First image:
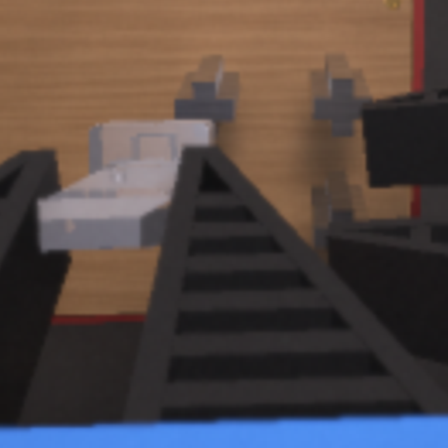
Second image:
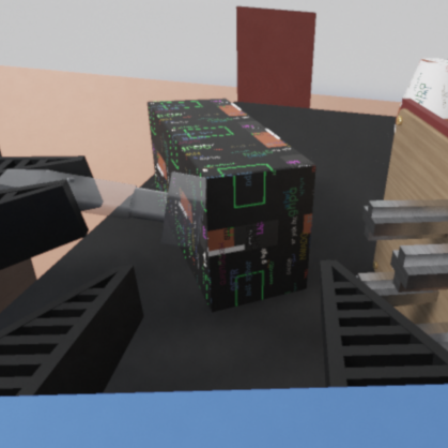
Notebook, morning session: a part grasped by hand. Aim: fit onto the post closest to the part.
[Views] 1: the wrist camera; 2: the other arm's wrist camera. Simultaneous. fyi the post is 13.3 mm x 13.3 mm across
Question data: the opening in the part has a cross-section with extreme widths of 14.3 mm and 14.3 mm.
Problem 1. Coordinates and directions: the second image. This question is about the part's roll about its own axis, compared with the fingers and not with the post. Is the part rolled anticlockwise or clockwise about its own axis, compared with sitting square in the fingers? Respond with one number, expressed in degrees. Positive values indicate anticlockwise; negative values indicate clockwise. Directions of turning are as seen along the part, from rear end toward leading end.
0
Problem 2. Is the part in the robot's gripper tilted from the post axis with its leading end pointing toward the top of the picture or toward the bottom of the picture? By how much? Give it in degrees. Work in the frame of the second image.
10° down
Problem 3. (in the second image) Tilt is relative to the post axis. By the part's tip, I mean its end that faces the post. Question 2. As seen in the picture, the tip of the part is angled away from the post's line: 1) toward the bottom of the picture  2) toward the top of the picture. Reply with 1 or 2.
1
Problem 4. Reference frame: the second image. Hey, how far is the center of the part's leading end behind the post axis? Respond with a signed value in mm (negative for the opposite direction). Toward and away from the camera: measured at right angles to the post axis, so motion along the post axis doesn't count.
+1.1
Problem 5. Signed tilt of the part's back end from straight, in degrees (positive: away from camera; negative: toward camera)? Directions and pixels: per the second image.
-6°
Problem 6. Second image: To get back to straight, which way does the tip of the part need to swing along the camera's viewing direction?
Toward the camera
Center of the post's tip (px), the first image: [204, 110]
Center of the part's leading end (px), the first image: [159, 176]
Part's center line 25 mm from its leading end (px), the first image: [137, 195]
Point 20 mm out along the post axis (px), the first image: [196, 134]
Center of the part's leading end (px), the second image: [201, 212]
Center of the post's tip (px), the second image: [368, 220]
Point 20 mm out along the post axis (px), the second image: [313, 222]
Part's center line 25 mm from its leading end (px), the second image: [121, 200]
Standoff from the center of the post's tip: 57.5 mm
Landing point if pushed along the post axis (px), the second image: [367, 209]
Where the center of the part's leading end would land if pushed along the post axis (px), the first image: [191, 96]
